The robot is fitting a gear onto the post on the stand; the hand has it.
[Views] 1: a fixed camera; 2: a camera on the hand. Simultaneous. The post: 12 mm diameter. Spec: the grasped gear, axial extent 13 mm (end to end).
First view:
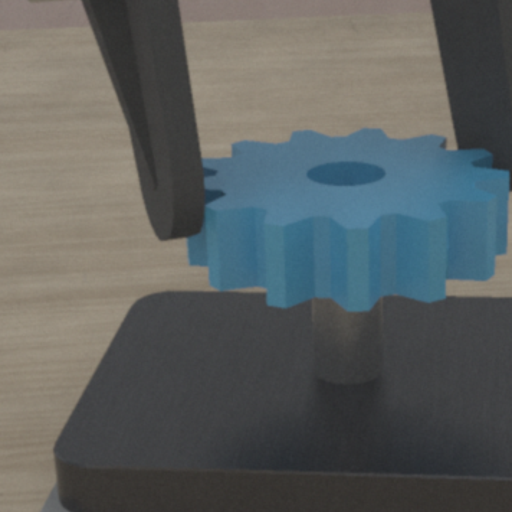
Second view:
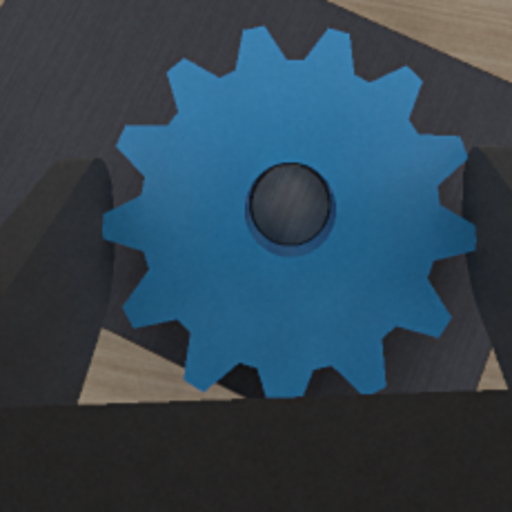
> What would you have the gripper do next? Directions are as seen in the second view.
It's lined up and straight, so guide it straight on.
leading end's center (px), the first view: [347, 249]
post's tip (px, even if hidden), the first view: [346, 252]
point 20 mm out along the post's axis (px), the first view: [344, 136]
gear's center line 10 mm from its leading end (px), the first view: [346, 192]
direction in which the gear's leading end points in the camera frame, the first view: [0.01, 0.90, 0.43]
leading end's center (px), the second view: [290, 203]
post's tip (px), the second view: [290, 204]
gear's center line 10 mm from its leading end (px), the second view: [290, 207]
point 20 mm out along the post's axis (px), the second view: [290, 214]
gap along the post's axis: 1 mm
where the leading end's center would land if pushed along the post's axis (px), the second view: [290, 203]
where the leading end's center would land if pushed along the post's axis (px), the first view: [347, 253]

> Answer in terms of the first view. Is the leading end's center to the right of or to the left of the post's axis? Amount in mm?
0 mm
